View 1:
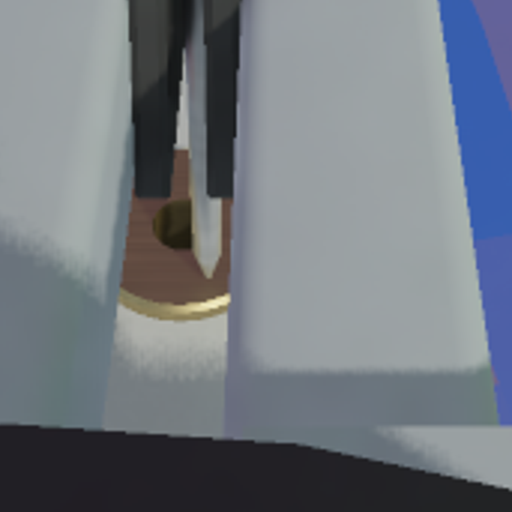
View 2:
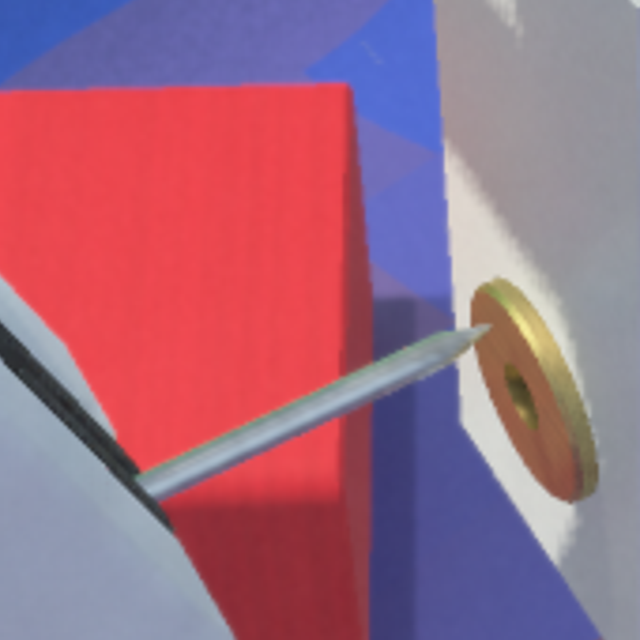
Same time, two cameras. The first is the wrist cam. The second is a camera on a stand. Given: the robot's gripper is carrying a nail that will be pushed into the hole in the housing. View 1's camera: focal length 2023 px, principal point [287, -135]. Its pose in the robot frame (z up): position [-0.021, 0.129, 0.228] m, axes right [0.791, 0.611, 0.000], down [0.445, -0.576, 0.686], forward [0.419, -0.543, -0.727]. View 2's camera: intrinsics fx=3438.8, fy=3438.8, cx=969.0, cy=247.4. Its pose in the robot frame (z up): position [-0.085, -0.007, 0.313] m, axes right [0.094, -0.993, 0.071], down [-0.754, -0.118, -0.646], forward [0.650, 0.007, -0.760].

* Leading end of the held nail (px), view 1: [208, 277]
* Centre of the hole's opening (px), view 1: [183, 224]
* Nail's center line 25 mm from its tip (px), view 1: [200, 35]
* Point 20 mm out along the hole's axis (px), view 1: [173, 52]
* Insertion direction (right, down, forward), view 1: [0.00, 0.73, 0.69]
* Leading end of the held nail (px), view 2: [490, 326]
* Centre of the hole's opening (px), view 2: [521, 396]
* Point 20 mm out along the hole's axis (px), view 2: [237, 518]
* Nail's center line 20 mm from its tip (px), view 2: [203, 462]
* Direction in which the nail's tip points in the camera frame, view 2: [0.85, -0.42, 0.33]
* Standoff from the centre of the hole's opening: 0.9 mm
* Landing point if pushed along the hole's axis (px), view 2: [503, 321]
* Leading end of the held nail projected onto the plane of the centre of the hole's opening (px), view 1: [208, 284]
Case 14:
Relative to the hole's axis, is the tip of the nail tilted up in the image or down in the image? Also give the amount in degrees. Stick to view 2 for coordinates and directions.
Up, 2.5°
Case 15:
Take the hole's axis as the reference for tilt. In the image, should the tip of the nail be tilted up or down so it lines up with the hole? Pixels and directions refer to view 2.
down
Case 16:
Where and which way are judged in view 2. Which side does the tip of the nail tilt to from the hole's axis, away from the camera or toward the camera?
Toward
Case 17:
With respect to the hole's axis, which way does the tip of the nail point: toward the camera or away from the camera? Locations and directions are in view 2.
Toward
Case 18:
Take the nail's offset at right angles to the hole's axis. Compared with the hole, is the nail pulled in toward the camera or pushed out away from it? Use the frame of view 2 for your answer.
Pulled in
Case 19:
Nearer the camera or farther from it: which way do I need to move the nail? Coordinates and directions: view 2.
Farther from it.
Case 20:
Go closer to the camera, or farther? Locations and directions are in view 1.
Farther.
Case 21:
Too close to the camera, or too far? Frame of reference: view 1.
Too close.
